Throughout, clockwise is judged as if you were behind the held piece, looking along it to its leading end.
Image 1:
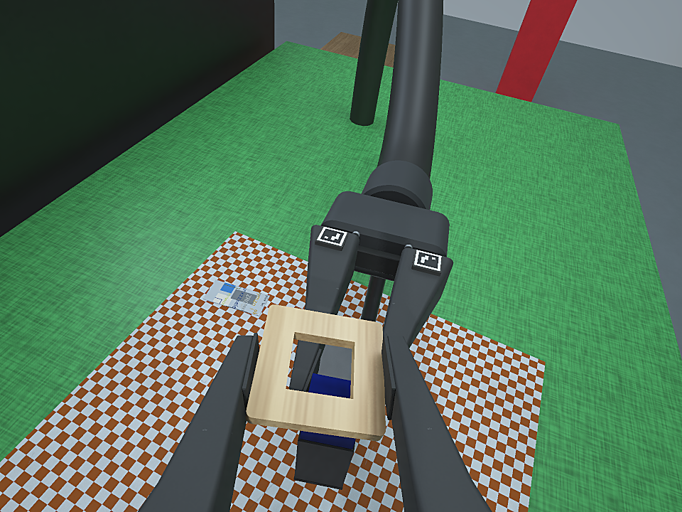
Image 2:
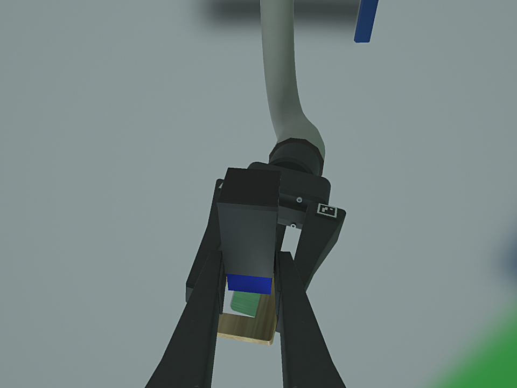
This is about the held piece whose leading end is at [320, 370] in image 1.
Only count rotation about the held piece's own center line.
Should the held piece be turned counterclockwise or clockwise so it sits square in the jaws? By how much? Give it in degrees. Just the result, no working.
3.7 deg counterclockwise

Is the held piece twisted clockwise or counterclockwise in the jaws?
Clockwise

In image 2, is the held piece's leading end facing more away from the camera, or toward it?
Toward
